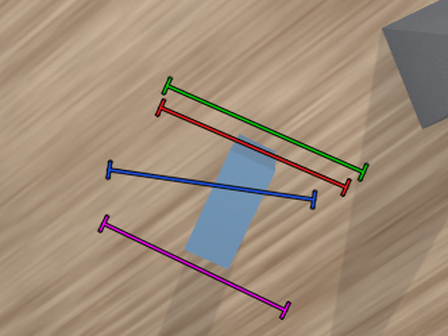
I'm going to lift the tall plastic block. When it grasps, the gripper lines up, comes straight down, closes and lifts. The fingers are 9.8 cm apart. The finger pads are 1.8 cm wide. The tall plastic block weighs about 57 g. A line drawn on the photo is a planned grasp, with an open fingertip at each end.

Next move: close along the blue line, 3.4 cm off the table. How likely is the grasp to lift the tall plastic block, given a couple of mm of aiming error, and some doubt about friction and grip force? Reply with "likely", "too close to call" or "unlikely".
likely
